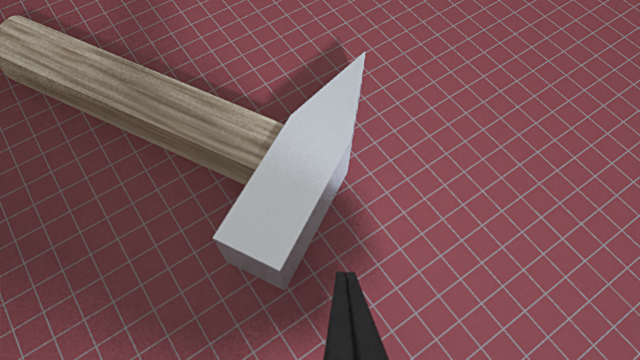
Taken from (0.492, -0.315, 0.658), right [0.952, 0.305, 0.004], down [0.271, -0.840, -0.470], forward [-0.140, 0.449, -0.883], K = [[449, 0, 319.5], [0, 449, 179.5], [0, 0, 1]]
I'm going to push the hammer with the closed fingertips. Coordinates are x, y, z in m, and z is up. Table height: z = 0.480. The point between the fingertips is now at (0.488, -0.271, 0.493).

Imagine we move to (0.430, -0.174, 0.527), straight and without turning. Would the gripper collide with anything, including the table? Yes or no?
Yes

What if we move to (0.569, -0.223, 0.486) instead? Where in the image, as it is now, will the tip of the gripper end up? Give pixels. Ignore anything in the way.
(570, 241)

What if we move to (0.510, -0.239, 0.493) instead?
(422, 227)
